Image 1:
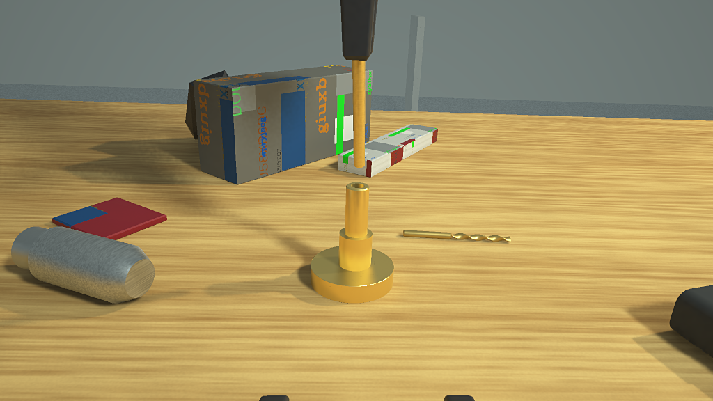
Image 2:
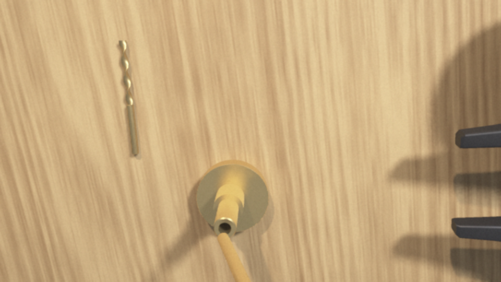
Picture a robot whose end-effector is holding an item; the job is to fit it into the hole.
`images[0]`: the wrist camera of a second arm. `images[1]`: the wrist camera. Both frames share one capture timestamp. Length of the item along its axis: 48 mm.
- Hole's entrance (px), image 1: (357, 185)
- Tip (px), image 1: (359, 164)
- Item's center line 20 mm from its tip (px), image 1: (359, 114)
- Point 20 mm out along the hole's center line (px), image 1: (359, 131)
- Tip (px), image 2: (222, 238)
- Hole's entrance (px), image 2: (224, 228)
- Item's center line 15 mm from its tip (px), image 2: (233, 259)
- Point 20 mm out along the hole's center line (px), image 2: (220, 256)
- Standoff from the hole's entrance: 8.0 mm
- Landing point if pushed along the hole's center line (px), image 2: (224, 228)
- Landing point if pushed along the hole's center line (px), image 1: (358, 185)
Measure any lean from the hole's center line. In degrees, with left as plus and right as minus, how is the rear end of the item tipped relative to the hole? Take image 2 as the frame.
-16.6°
